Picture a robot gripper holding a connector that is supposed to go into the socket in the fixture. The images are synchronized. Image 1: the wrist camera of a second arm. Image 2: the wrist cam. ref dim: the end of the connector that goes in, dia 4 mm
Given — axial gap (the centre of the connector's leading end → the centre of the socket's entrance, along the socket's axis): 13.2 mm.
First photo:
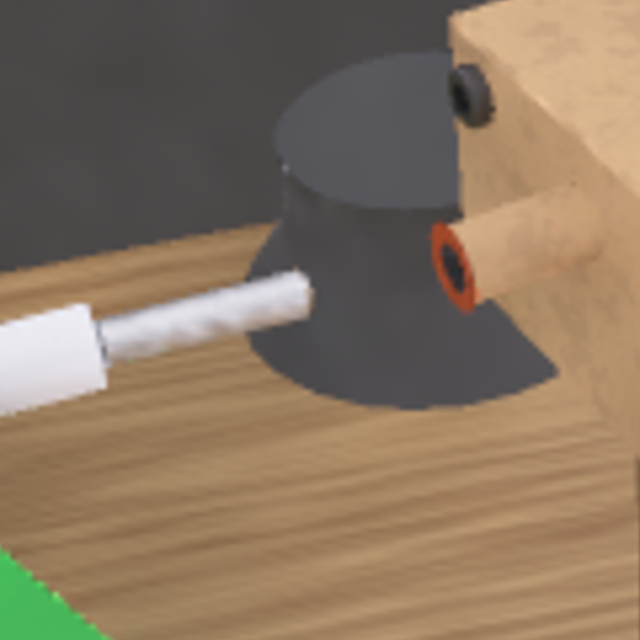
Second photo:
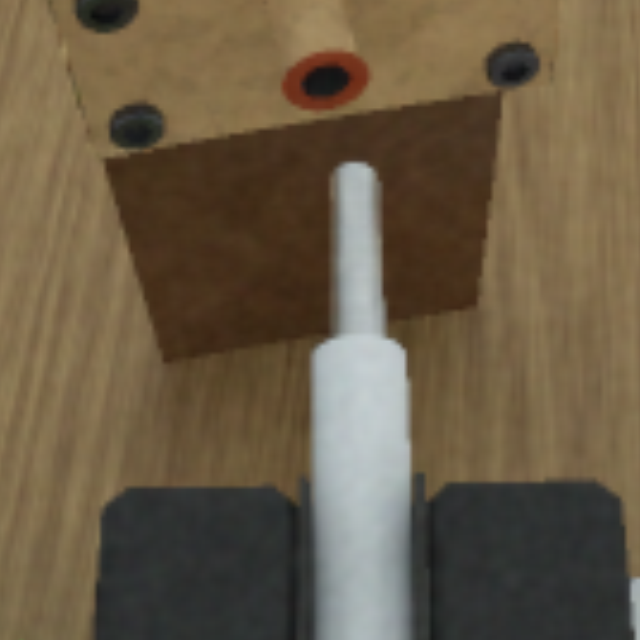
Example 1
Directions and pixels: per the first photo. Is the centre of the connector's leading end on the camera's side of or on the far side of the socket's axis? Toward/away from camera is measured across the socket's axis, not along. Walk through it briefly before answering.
The first photo: tip at [308, 292], socket at [453, 267]
The second photo: tip at [354, 172], socket at [325, 81]
Let g be the gap along the axis, d the offset away from the first photo's camera, and s the offset downward in the first photo
s ≈ -2.2 mm
In the first photo it looks 11.8 mm out along the axis: 0.94 g + 0.35 d = 11.8
In the second photo it looks 0.3 mm across the axis (right is positive): -0.86 d + 0.51 s = 0.3
Solving: g = 13.2 mm, d = -1.7 mm
Answer: Camera's side
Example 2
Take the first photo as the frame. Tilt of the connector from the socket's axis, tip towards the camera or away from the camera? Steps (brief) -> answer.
If it were straight, the connector would be seen about 73° from end-on
It's seen about 81° from end-on
Its tail end leans 81 - 73 = 8° away from the camera, so its tip points towards the camera
Answer: Towards
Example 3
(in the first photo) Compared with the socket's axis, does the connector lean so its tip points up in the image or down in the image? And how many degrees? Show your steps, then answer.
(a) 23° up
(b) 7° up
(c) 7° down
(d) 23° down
Tip at [308, 292]
20 mm back along its center line: [71, 351]
If it were straight, that would be at [84, 376]
The difference has a component of 27.8 px up in the image
At about 12.33 px/mm, that's 27.8 / 12.33 = 2.3 mm
Its tail end leans asin(2.3 / 20) = 7° that way, so its tip points down in the image
Answer: c
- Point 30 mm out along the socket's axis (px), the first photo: [126, 389]
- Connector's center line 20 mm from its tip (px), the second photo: [359, 381]
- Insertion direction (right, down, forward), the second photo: [-0.16, -0.89, 0.43]
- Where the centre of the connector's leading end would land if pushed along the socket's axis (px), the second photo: [324, 60]
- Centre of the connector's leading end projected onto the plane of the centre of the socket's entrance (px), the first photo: [451, 240]
